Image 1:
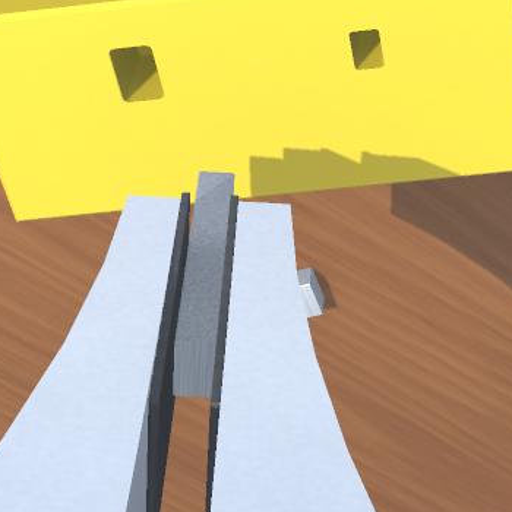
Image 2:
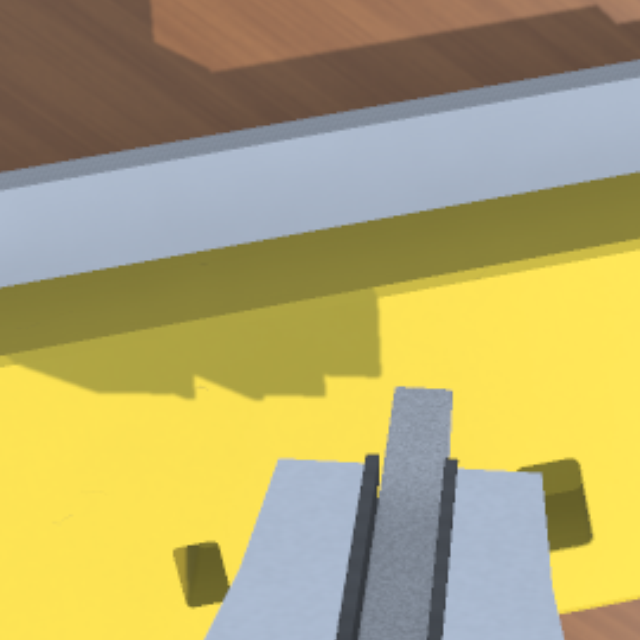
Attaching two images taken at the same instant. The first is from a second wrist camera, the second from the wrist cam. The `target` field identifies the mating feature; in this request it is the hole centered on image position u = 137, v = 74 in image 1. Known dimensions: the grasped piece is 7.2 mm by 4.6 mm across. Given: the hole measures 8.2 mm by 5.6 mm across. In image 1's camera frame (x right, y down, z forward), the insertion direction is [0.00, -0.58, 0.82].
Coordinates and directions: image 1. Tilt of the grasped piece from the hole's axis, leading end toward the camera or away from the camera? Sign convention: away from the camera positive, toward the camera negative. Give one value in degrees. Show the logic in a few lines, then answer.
If it were straight, the grasped piece would be seen about 38° from end-on
It's seen about 30° from end-on
Its rear end leans 38 - 30 = 8° toward the camera, so its leading end points away from the camera
=> 8
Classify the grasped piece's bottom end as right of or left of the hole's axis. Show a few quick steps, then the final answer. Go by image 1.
Leading end at (215, 196), hole at (137, 74)
Gap along the axis ≈ 10.2 mm
Pushed straight in, it lands at (225, 151)
Its miss has a component of 104.3 px right
Scale that way ≈ 7.63 px/mm
Offset = 104.3 / 7.63 = 13.7 mm
=> right
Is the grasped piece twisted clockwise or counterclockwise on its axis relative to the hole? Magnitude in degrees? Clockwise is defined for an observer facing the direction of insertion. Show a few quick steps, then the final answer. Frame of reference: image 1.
Across its leading end, its midline runs from (198, 195) to (233, 197)
Matched to the hole, that would run from (198, 199) to (233, 193)
So it's rolled about 14° clockwise
=> clockwise, 14°
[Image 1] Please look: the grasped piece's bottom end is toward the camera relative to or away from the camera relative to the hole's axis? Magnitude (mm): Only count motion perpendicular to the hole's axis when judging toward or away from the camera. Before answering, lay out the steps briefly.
Image 1: leading end at (215, 196), hole at (137, 74)
Image 2: leading end at (422, 428), hole at (553, 506)
Let g be the gap along the axis, d the offset away from image 1's camera, and s the offset to the right in image 1
s ≈ 13.7 mm
In image 1 it looks 11.9 mm out along the axis: 0.56 g + 0.83 d - 0.06 s = 11.9
In image 2 it looks -7.8 mm out along the axis: 0.41 g - 0.84 d - 0.36 s = -7.8
Solving: g = 10.2 mm, d = 8.4 mm
=> away, 8.4 mm
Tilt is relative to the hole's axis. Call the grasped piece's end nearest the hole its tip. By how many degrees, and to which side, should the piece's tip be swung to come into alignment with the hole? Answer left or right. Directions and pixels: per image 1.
2 degrees, right
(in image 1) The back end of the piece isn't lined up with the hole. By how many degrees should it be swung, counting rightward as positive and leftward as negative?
-2°
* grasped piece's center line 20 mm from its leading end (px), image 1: (205, 282)
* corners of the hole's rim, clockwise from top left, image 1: (108, 50), (150, 45), (165, 99), (124, 103)
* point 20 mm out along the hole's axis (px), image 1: (108, 164)
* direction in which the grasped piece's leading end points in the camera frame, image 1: [-0.07, -0.47, 0.88]
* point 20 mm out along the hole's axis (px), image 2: (570, 610)
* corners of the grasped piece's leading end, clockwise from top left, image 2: (394, 386), (453, 389), (449, 469), (391, 466)
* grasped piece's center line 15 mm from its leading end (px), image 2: (410, 527)
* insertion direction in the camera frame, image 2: [-0.14, -0.35, 0.93]
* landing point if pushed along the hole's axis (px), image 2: (421, 383)
